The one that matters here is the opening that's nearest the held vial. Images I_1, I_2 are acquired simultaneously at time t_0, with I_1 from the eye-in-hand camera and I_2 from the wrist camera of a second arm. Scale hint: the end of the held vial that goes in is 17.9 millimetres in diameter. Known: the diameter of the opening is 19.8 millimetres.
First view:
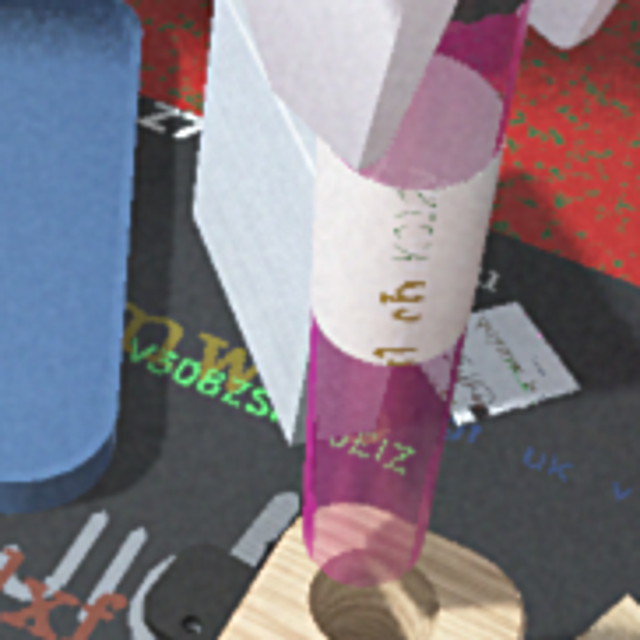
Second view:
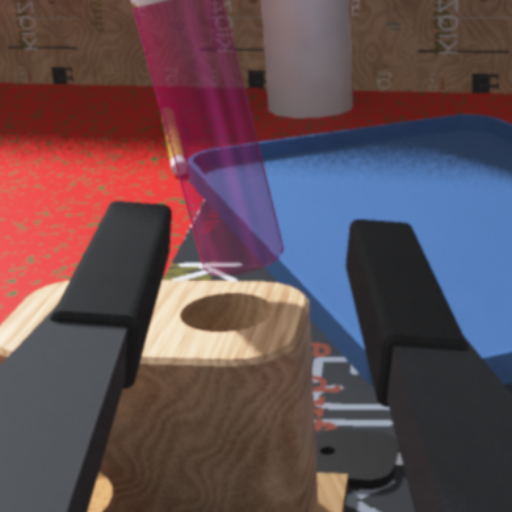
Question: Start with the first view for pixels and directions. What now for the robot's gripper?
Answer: Tilt the held vial's back end 4.0° right and 10.3° away from the camera, pivoting on its lower end. Shift the held vial 4.4 mm right and 4.5 mm towards the camera. Then slide it straight in.
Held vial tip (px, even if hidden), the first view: (363, 533)
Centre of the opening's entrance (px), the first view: (374, 602)
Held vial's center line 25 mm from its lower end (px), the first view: (374, 446)
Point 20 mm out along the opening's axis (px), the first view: (399, 523)
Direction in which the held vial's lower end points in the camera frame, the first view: [-0.07, 0.54, 0.84]
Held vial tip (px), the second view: (244, 261)
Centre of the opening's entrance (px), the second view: (226, 311)
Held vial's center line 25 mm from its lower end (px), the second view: (216, 150)
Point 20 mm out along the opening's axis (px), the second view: (219, 223)
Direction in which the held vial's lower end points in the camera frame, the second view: [0.23, 0.94, 0.25]
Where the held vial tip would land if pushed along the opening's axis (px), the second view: (247, 301)
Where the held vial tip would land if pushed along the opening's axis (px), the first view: (353, 570)

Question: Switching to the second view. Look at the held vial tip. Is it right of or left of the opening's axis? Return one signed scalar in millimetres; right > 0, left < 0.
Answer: 4.7

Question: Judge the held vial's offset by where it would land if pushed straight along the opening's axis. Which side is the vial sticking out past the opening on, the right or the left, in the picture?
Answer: right
